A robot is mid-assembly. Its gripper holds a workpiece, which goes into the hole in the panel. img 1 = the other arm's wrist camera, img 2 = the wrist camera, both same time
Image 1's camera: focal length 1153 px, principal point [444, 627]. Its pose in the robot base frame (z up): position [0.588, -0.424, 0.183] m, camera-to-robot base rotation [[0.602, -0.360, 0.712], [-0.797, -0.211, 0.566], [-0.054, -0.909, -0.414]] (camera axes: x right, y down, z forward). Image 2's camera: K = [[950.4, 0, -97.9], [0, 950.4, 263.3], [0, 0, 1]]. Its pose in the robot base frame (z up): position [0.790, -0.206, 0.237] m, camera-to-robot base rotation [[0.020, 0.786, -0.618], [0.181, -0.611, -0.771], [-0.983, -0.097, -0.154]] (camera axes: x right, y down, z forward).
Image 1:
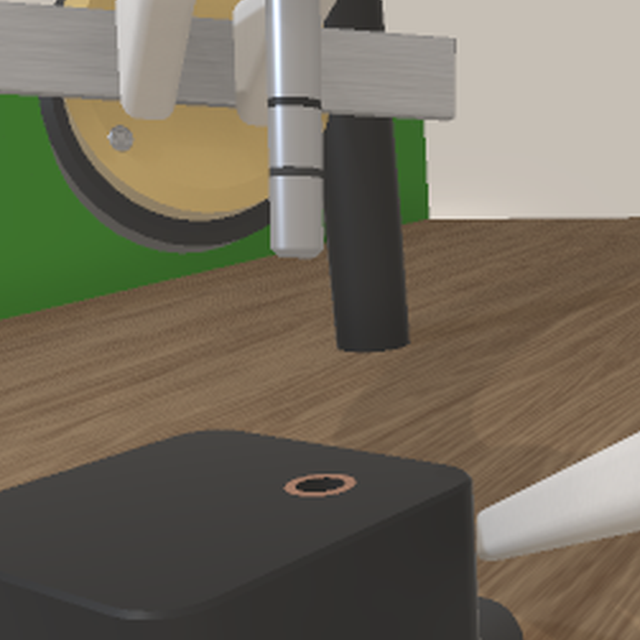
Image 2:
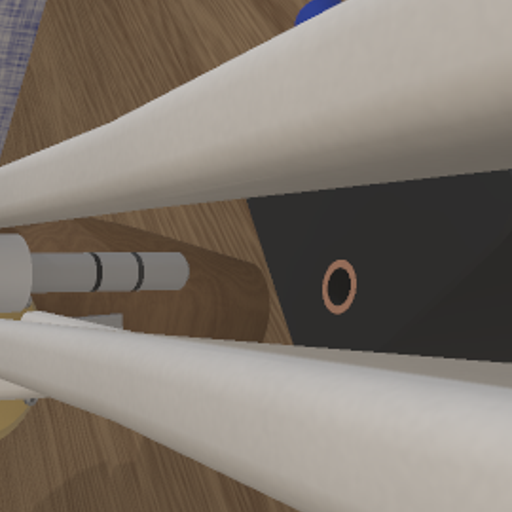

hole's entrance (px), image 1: [320, 484]
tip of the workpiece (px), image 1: [297, 257]
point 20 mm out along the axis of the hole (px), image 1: [304, 330]
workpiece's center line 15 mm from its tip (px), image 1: [294, 124]
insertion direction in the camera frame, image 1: [0.05, 0.91, 0.41]
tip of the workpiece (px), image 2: [181, 270]
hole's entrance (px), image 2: [339, 286]
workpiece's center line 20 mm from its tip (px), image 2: [73, 272]
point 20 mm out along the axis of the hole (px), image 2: [231, 275]
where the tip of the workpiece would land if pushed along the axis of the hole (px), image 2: [338, 286]
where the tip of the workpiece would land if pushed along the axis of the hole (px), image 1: [320, 485]
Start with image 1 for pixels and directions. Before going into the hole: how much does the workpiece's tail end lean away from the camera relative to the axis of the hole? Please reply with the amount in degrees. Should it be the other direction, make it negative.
8
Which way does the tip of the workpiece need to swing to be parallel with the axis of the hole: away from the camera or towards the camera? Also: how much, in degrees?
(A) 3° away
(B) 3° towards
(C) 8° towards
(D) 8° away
D
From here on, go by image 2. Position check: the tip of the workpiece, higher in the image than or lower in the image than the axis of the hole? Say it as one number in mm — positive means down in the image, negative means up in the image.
0.0
